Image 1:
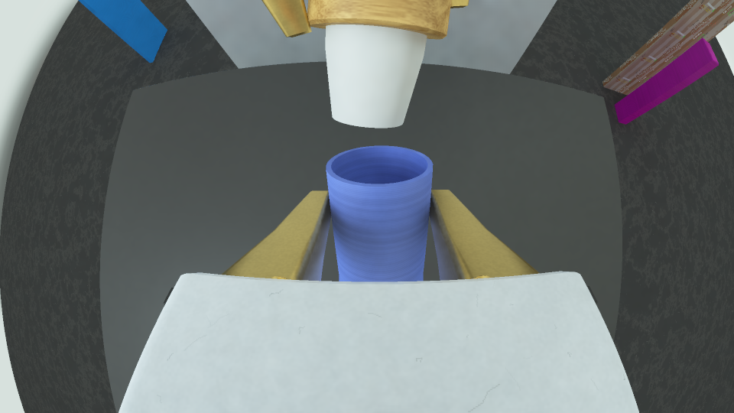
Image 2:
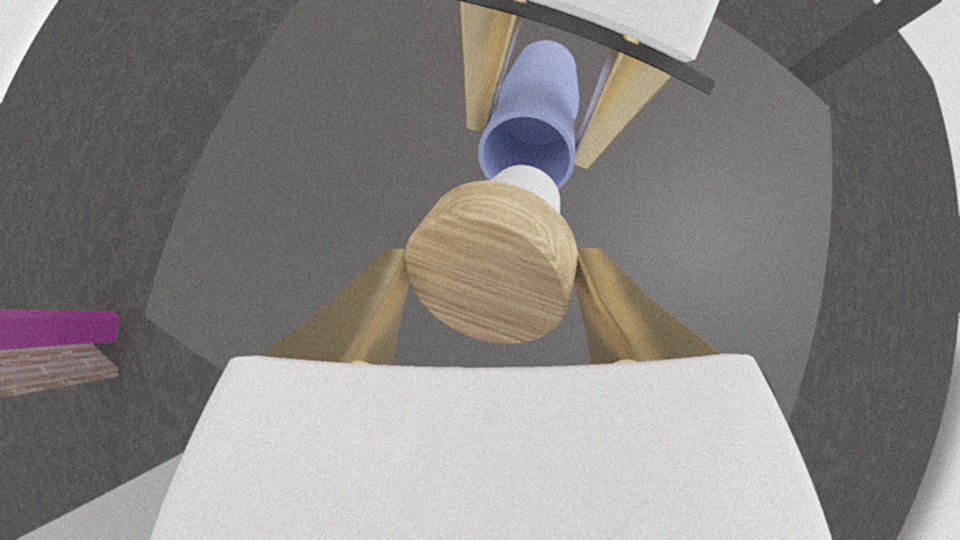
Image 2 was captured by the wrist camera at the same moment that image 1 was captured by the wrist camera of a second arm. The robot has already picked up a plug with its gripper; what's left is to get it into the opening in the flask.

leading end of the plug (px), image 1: [367, 118]
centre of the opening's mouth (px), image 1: [379, 162]
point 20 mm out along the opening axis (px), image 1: [377, 96]
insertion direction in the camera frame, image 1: [0.04, 0.86, 0.51]
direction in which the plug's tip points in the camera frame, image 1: [-0.09, 0.85, 0.52]
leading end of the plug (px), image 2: [524, 197]
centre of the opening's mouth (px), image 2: [526, 157]
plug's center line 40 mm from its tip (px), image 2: [485, 279]
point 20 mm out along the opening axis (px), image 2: [518, 188]
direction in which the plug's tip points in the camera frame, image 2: [0.32, -0.63, 0.70]
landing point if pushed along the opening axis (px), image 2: [528, 178]
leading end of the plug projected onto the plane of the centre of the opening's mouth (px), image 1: [369, 154]
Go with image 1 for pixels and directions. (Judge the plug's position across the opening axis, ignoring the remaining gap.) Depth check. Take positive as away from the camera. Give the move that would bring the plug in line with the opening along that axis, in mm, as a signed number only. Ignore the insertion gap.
-7
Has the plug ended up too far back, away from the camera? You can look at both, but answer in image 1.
Yes
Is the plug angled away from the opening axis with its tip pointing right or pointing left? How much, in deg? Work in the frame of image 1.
left, 7°
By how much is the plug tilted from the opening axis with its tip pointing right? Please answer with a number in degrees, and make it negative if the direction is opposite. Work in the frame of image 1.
-7
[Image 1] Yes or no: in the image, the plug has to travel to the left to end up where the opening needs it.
No
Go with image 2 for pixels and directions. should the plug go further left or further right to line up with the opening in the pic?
further left
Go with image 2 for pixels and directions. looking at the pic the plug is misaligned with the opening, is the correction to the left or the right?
to the left
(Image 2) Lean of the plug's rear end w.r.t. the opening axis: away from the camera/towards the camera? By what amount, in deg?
towards, 1°
